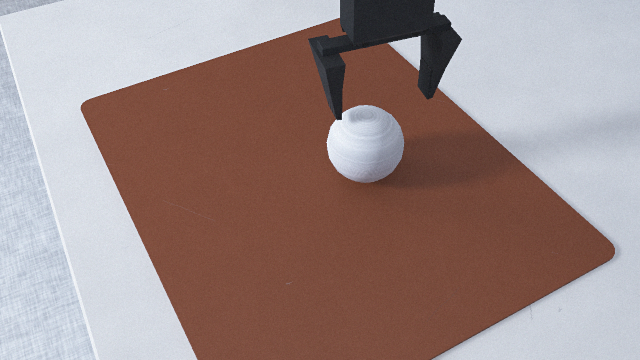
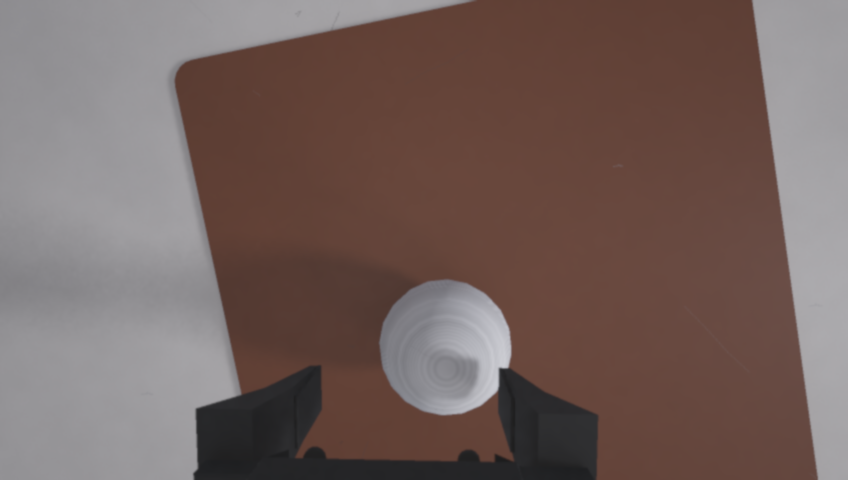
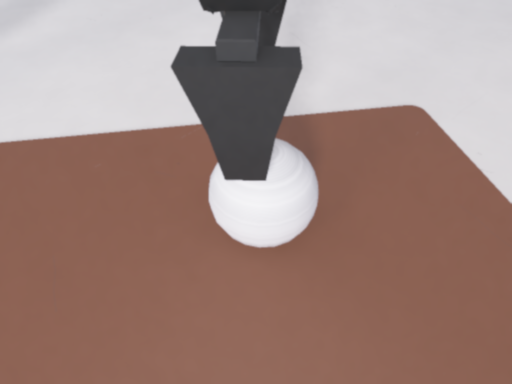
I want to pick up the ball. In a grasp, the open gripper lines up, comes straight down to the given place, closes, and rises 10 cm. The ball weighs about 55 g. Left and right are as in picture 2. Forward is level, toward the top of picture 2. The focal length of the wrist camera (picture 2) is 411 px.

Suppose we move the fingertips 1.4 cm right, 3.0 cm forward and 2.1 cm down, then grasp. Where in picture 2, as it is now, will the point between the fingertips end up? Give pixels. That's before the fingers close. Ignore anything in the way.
(446, 294)

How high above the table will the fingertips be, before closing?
3.7 cm

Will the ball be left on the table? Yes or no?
Yes

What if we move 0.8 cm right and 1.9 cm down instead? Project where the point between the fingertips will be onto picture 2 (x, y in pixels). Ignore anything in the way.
(432, 369)

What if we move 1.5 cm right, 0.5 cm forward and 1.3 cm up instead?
(450, 390)
